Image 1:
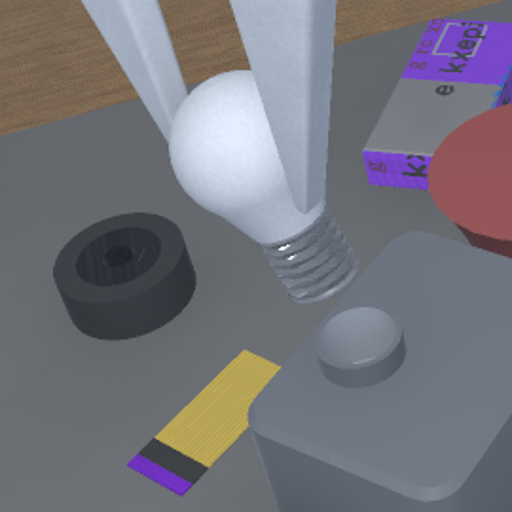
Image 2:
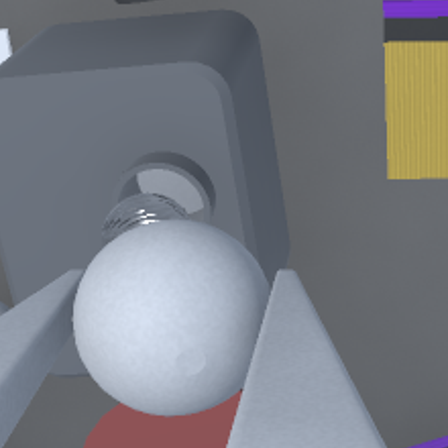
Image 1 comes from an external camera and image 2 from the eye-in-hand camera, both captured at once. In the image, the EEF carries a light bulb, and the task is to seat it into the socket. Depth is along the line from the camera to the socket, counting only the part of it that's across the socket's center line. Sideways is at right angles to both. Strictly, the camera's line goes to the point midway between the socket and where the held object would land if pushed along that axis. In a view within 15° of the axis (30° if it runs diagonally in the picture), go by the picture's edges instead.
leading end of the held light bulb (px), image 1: x=325, y=279
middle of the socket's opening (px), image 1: x=357, y=335
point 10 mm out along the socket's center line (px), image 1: x=350, y=303
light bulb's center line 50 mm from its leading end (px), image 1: x=213, y=89
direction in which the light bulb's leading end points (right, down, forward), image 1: [0.39, 0.81, 0.43]
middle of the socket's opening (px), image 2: x=161, y=208
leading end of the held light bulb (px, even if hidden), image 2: x=146, y=233
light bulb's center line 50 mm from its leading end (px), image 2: x=189, y=357
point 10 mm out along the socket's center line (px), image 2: x=150, y=229
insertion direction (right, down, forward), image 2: [-0.01, -0.41, 0.91]
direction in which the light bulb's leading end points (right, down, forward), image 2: [-0.34, -0.36, 0.87]
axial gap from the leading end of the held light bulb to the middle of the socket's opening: 20 mm
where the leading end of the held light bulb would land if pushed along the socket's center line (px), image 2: x=168, y=192
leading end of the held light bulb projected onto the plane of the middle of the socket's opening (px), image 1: x=341, y=342

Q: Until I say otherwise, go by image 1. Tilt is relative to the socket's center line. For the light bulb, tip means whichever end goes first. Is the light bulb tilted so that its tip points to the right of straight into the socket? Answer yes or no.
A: yes

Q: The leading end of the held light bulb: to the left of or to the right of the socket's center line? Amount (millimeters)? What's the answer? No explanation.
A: left, 4 mm

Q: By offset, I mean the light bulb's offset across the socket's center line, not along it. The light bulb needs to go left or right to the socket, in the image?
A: Right

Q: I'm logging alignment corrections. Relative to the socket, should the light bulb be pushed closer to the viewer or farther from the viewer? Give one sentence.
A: It should be pushed farther from the viewer.

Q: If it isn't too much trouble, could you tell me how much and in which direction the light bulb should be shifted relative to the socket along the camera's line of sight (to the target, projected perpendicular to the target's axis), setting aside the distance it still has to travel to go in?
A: 1 mm away from the camera

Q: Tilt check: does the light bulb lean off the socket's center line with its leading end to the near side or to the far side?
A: near side

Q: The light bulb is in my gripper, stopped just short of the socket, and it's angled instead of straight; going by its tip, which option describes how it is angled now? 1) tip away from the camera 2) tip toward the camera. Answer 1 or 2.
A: 2
